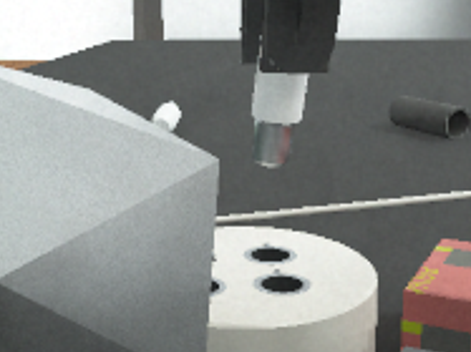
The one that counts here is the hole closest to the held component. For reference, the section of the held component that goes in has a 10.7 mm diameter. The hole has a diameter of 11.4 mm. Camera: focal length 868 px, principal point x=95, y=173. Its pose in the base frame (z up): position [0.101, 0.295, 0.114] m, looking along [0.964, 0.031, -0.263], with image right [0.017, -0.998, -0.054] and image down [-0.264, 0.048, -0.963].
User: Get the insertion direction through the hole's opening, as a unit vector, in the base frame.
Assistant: [0.00, 0.00, -1.00]

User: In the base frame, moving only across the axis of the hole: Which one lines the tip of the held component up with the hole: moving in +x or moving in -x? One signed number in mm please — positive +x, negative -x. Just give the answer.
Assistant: -6.5

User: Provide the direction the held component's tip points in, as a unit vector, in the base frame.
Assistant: [0.10, 0.12, -0.99]

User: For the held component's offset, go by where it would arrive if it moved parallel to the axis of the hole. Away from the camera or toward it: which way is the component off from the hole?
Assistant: away

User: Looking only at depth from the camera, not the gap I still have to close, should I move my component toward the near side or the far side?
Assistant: Toward the near side.

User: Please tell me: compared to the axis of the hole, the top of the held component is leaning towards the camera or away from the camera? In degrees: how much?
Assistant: towards, 4 degrees

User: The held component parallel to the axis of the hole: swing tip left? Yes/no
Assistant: no

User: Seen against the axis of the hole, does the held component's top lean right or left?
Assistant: right
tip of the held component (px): x=269, y=162
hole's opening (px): x=270, y=255
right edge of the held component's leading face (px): x=282, y=164
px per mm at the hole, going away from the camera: 1.2
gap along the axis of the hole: 25.8 mm
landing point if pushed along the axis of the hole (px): x=269, y=247
